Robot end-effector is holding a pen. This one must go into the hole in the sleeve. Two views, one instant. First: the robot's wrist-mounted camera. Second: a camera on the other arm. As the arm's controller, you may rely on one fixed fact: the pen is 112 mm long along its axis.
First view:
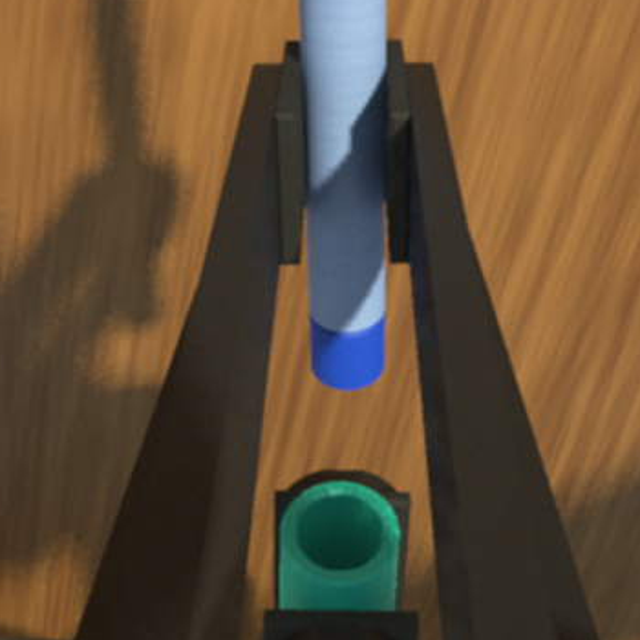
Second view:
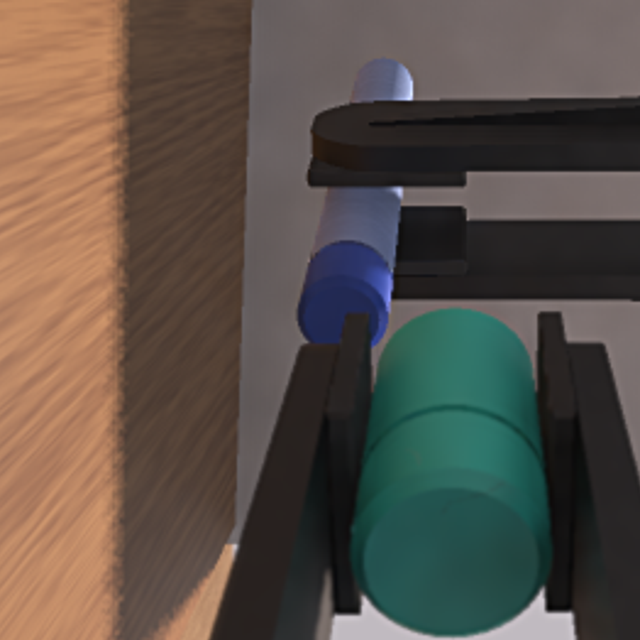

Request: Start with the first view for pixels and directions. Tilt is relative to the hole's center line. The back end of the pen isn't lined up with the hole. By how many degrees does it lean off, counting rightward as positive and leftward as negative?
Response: -3°

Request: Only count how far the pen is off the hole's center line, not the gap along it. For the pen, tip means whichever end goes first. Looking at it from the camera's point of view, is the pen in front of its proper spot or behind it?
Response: behind
